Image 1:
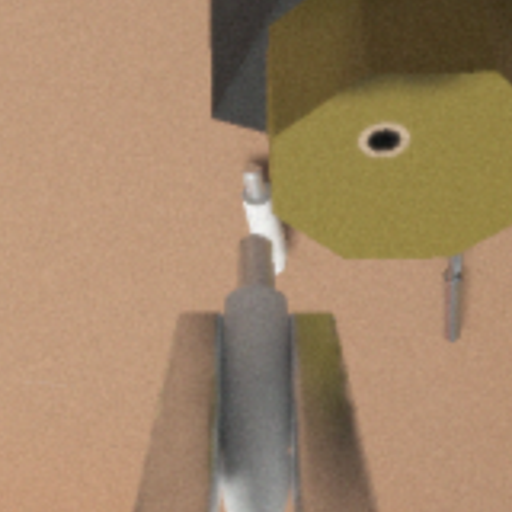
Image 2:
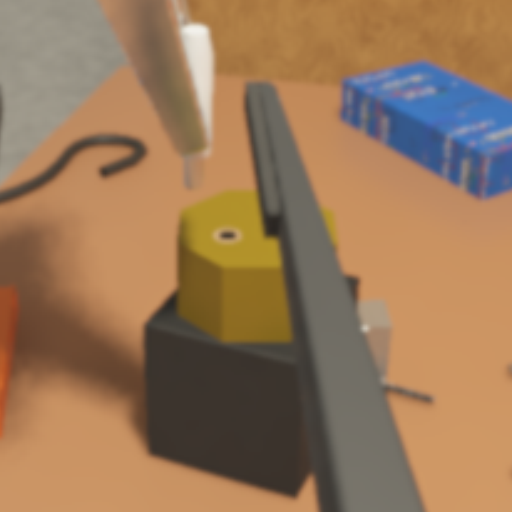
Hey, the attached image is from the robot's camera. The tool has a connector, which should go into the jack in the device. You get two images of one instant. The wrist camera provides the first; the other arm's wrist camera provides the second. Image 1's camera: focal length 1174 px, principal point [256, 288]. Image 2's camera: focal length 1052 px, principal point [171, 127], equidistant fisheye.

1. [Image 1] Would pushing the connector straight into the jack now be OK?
Not yet. Shift the connector 21.7 mm to the right and 11.7 mm away from the viewer. Then slide it straight in.
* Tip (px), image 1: [256, 241]
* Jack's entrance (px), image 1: [384, 140]
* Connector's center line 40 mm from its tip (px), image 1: [256, 487]
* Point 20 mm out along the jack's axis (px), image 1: [395, 232]
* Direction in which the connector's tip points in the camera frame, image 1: [0.00, -0.84, 0.55]
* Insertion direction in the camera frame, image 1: [-0.03, -0.82, 0.57]
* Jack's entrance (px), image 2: [227, 235]
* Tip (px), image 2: [193, 187]
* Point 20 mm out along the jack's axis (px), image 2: [227, 178]
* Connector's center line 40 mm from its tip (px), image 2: [195, 54]
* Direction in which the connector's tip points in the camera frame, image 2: [0.00, 0.91, 0.43]
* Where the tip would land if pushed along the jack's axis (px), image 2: [194, 273]
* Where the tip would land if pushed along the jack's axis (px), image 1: [251, 104]
